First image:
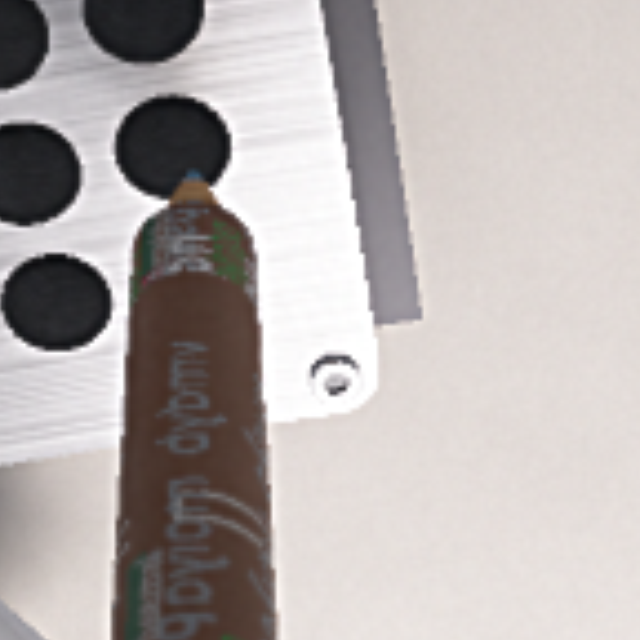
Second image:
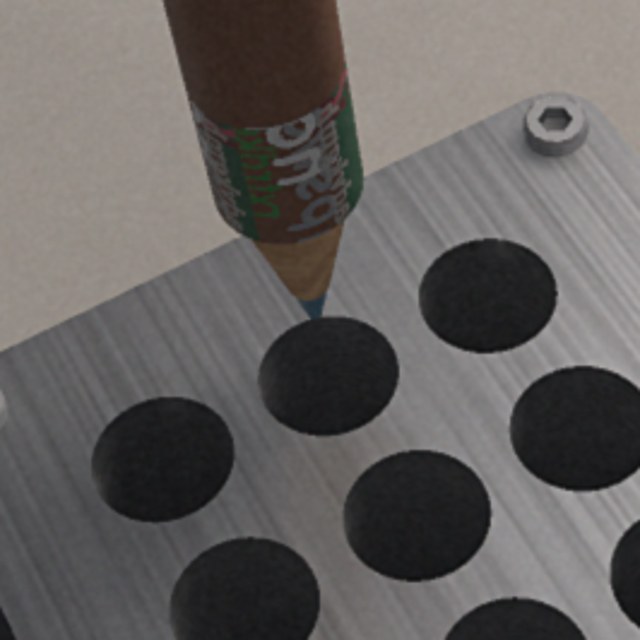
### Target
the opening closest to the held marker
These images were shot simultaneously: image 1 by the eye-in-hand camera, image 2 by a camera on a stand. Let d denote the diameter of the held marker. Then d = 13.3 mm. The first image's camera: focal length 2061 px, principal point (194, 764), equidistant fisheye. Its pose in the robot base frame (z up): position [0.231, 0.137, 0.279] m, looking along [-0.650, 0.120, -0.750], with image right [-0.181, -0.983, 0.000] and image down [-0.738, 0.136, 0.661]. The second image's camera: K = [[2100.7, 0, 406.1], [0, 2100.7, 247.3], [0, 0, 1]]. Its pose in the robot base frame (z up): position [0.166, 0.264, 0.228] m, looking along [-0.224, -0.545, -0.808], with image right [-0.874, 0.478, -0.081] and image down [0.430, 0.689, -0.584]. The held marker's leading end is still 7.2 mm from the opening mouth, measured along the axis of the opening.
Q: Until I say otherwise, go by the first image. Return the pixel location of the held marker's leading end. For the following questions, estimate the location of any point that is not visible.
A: (194, 175)
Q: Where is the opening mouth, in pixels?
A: (173, 148)
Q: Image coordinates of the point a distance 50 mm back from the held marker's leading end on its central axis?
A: (194, 401)
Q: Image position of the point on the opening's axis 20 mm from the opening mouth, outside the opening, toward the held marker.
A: (171, 223)
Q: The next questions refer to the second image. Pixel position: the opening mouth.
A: (328, 375)
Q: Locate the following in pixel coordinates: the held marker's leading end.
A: (315, 313)
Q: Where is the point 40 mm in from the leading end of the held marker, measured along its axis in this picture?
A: (257, 32)
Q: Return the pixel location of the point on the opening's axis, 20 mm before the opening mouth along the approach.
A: (303, 255)
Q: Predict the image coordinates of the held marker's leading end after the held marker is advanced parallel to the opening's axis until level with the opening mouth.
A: (323, 354)
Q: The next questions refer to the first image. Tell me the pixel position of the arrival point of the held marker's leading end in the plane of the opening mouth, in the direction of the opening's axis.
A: (194, 150)
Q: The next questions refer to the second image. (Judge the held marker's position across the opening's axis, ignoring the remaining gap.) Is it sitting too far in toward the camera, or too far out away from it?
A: Too far out away from it
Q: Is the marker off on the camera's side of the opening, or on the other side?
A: the other side
